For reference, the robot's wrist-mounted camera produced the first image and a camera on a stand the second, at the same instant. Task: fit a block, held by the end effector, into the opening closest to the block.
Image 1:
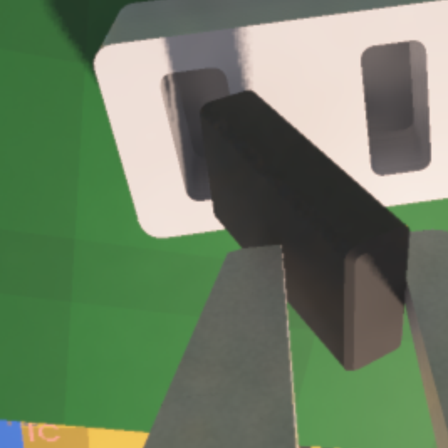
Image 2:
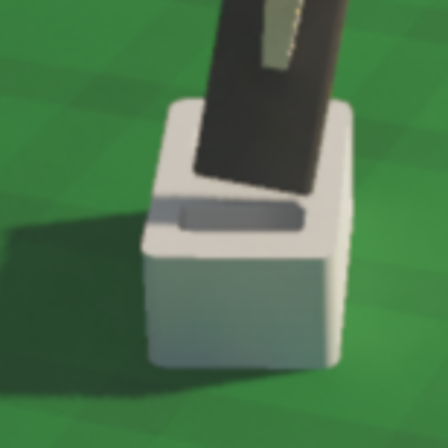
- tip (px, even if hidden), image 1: [231, 154]
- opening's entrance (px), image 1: [205, 137]
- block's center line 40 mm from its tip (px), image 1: [376, 302]
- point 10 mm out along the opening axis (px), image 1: [202, 165]
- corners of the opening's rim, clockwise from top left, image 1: [156, 74], [224, 65], [249, 194], [188, 203]
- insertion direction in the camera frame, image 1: [-0.10, -0.52, 0.85]
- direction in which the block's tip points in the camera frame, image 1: [-0.56, -0.54, 0.64]
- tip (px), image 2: [251, 186]
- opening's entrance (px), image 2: [242, 218]
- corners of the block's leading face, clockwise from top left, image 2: [194, 176], [199, 176], [308, 196], [305, 197]
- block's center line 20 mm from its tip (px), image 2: [271, 78]
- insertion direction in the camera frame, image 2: [0.02, 0.82, 0.57]
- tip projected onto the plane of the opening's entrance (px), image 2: [252, 207]
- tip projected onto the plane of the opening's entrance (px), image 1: [232, 143]
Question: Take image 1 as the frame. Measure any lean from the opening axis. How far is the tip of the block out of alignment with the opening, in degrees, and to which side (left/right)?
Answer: 29 degrees, left
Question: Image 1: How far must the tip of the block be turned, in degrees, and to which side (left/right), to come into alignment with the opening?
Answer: 29 degrees, right
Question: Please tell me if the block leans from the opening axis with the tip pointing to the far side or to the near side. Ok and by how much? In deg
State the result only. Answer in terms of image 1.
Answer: near side, 3°
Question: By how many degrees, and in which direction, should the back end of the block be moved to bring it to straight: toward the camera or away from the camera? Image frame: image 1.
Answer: 3°, toward the camera
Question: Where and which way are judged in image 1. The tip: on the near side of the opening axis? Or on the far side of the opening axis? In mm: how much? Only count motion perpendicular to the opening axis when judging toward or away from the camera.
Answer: far side, 0.4 mm
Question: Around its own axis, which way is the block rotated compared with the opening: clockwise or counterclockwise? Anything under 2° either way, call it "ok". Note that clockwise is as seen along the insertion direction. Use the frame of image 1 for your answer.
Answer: clockwise
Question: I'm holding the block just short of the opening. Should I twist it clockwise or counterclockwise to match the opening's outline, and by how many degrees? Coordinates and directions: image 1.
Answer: Counterclockwise, 3 degrees.
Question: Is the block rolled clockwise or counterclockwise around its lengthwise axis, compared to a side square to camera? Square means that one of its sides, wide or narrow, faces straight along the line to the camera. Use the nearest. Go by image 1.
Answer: clockwise
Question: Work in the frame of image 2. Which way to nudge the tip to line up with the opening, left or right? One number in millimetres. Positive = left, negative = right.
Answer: 2.0
